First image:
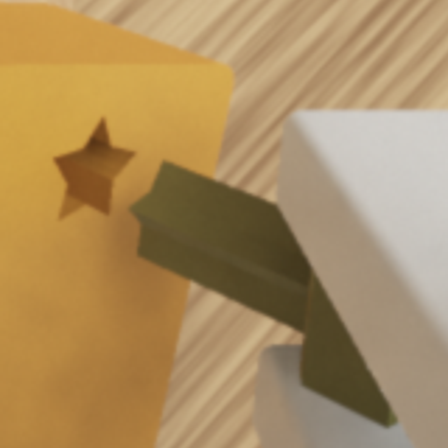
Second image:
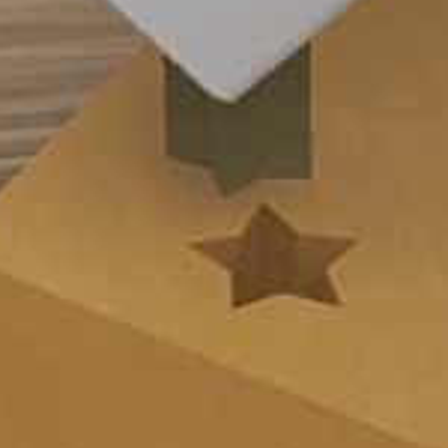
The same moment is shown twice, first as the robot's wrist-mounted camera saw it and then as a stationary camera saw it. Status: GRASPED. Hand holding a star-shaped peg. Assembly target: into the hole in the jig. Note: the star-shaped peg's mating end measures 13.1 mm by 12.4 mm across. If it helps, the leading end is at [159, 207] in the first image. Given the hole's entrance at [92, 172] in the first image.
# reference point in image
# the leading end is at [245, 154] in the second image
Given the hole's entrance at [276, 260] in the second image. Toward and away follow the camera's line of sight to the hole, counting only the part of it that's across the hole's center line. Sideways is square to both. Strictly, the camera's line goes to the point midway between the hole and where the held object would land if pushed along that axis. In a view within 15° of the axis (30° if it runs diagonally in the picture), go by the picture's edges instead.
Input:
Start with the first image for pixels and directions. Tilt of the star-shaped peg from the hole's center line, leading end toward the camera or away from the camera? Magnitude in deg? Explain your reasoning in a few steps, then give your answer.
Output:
If it were straight, the star-shaped peg would be seen about 51° from end-on
It's seen about 57° from end-on
Its back end leans 57 - 51 = 6° away from the camera, so its leading end points toward the camera
Final answer: Toward, 6°
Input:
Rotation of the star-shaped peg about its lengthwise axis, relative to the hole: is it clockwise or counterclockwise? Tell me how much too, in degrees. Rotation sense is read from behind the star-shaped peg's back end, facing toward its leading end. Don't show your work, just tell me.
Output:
Counterclockwise, 12°
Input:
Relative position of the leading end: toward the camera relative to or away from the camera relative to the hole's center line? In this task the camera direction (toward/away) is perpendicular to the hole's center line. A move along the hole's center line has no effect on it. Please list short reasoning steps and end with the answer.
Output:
The first image: leading end at [159, 207], hole at [92, 172]
The second image: leading end at [245, 154], hole at [276, 260]
Let g be the gap along the axis, d the offset away from the first image's camera, and s the offset downward in the first image
s ≈ 0.2 mm
In the first image it looks 9.7 mm out along the axis: 0.74 g + 0.67 d = 9.7
In the second image it looks -3.6 mm across the axis (right is positive): -0.7 d + 0.72 s = -3.6
Solving: g = 8.3 mm, d = 5.3 mm
Final answer: Away
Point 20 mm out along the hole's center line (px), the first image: [205, 228]
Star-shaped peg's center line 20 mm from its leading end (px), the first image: [292, 264]
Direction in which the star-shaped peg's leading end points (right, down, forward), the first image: [-0.67, -0.27, 0.70]
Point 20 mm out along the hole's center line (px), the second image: [296, 78]
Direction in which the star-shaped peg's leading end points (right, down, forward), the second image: [0.06, 0.84, 0.54]
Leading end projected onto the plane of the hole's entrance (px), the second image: [237, 227]
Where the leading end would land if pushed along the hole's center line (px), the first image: [116, 186]
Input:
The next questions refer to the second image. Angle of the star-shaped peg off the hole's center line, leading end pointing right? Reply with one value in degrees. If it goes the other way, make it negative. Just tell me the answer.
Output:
6
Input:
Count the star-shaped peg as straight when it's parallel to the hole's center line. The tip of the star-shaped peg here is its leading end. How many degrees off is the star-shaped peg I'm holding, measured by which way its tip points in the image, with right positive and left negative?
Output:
6°
